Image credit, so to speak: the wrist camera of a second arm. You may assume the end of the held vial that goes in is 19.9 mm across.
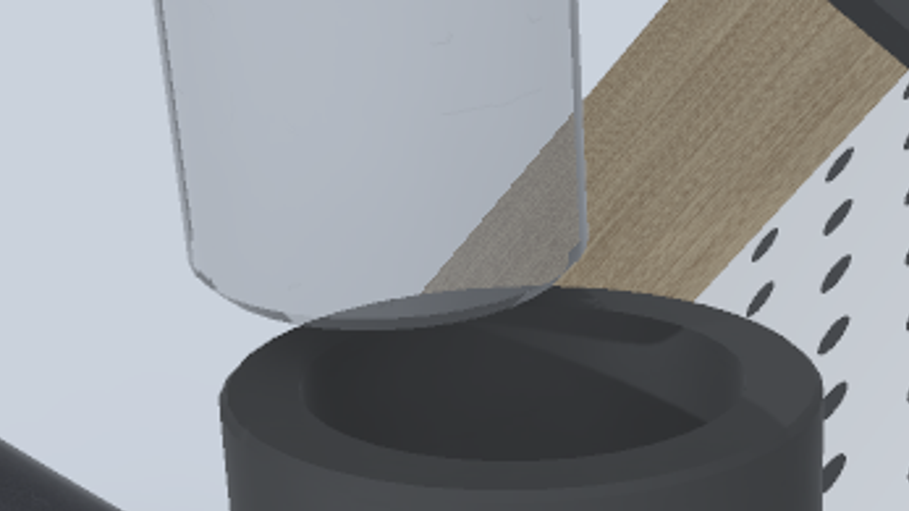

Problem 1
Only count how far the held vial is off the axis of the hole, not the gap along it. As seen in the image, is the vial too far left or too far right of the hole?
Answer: Too far left
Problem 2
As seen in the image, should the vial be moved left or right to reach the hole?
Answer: Right
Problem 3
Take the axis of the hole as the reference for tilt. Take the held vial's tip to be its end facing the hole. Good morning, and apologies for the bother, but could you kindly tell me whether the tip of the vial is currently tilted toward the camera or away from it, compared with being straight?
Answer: Away
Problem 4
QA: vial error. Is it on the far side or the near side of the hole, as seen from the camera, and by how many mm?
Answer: Far side, 10.9 mm
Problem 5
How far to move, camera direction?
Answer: 10.9 mm toward the camera.
